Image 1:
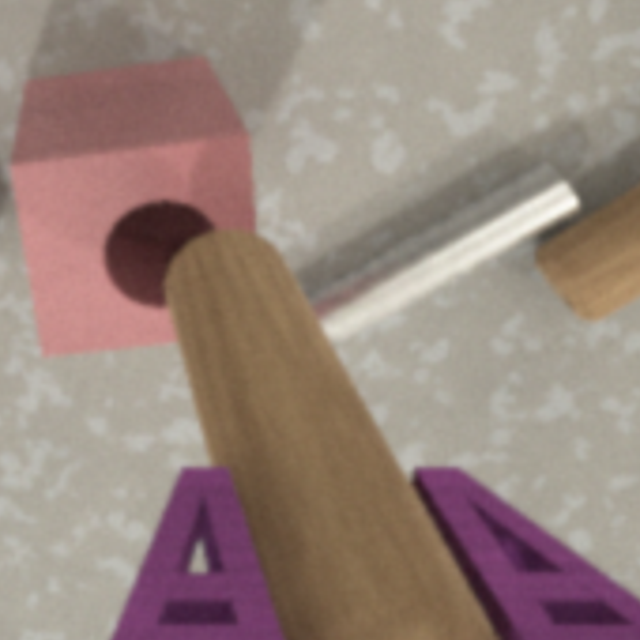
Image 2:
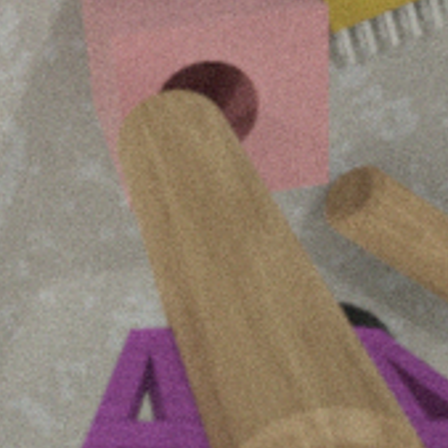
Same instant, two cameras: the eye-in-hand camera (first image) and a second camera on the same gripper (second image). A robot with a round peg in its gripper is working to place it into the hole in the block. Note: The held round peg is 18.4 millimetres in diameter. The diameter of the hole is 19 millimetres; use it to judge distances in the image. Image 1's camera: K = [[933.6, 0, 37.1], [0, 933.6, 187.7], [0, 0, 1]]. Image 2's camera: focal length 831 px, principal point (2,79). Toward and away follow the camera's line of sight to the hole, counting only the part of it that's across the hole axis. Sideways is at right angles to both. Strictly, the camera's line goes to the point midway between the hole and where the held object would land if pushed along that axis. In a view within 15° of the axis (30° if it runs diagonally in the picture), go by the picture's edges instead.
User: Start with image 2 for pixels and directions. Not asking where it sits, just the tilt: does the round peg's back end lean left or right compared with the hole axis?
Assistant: Left

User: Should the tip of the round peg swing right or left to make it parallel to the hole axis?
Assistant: Left
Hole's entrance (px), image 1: (162,255)
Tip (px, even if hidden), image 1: (224,280)
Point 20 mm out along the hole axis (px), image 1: (175,317)
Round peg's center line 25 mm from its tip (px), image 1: (261,371)
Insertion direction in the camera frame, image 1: [0.03, -0.37, 0.93]
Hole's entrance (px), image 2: (205,110)
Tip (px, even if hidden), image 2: (170,137)
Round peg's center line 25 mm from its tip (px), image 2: (204,214)
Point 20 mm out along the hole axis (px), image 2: (239,162)
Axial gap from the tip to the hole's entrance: 9.4 mm
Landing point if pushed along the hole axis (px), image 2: (158,114)
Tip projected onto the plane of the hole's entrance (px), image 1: (215,252)
